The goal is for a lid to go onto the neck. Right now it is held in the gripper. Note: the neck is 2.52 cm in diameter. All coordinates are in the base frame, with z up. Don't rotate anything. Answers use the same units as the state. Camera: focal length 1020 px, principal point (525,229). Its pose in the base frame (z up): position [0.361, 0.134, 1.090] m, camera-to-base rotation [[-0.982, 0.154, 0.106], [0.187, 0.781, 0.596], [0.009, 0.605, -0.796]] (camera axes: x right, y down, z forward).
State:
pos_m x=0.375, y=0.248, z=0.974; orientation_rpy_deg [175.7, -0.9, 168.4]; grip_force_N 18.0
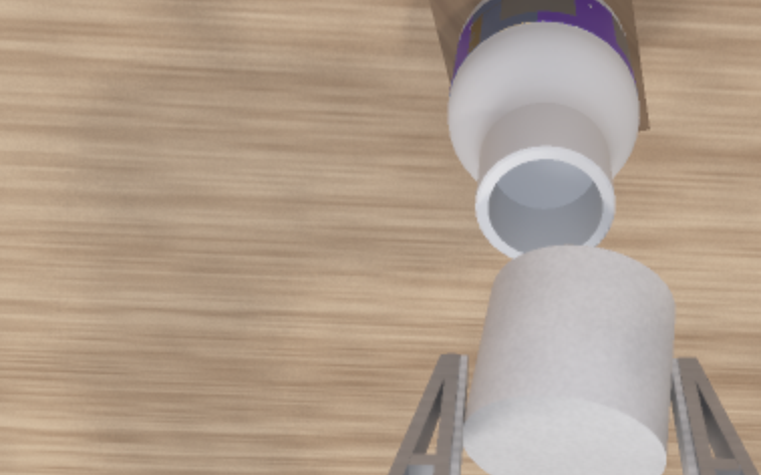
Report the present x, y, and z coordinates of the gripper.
x=0.375, y=0.248, z=0.974

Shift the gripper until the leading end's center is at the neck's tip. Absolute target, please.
x=0.380, y=0.244, z=0.952
